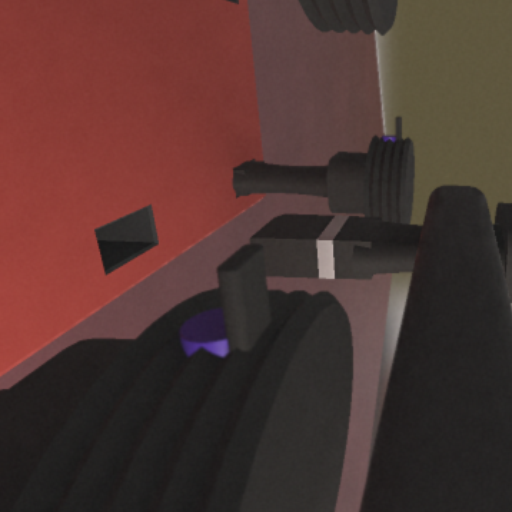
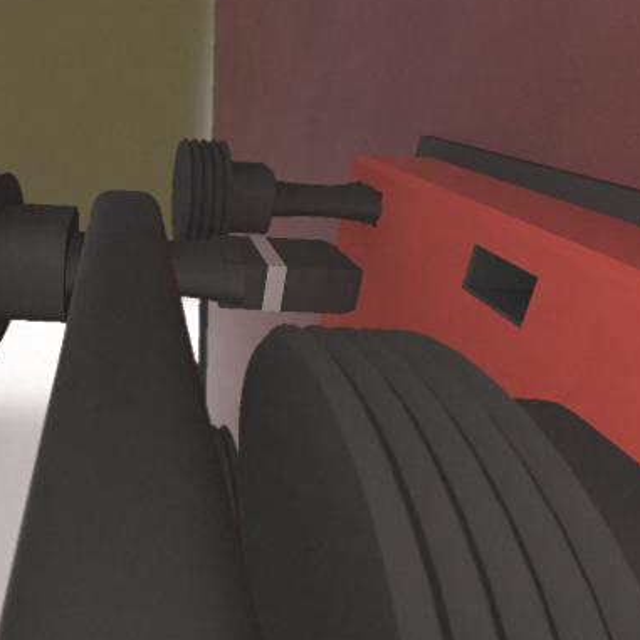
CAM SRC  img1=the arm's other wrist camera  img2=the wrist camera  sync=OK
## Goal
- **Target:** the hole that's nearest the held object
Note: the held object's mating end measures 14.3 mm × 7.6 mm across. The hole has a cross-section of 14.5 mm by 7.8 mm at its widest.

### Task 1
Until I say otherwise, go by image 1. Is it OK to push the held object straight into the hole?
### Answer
Yes. It's lined up and straight, so guide it straight in.

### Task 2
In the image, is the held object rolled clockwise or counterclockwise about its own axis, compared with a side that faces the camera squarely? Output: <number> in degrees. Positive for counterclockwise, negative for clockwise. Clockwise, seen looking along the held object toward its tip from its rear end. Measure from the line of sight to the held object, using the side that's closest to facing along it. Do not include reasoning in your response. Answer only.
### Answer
22

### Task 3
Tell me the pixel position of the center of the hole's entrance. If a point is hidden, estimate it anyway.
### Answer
(130, 237)

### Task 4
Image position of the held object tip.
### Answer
(264, 242)

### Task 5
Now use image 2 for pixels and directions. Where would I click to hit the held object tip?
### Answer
(344, 275)

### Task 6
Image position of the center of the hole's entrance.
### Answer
(496, 283)

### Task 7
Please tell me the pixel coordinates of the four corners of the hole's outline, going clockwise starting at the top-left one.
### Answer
(475, 247), (534, 279), (518, 324), (463, 286)

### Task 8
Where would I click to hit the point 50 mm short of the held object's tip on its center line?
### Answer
(50, 261)

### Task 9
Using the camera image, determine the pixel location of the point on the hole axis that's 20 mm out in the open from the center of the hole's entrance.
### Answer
(378, 277)

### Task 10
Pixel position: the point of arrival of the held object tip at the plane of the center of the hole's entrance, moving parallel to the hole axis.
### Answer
(496, 283)

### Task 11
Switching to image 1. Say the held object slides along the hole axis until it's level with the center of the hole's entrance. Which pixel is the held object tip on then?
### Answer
(129, 237)

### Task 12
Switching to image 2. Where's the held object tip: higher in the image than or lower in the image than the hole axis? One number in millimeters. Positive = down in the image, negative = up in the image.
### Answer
0.0
